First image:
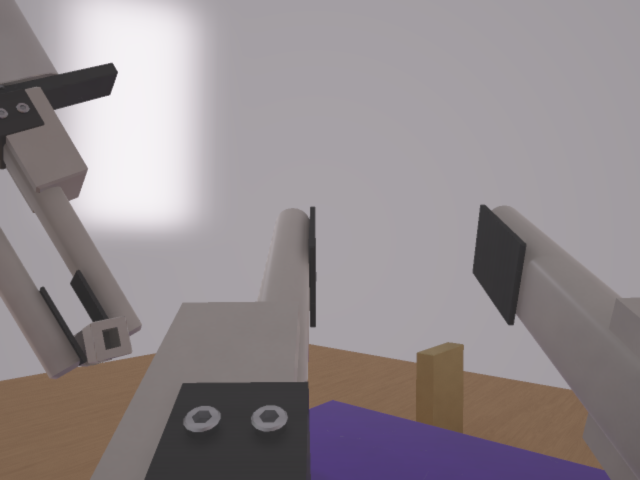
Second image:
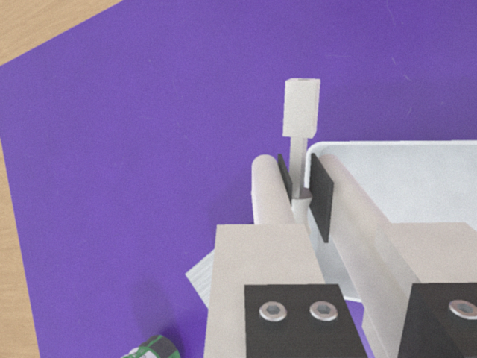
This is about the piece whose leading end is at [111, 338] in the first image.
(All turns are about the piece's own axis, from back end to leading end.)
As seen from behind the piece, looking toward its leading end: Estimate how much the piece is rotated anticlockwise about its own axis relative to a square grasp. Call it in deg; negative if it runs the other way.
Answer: 18.0
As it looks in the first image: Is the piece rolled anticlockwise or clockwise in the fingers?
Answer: Clockwise
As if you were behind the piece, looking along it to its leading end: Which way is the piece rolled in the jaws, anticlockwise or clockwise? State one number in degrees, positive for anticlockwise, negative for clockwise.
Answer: 18.0
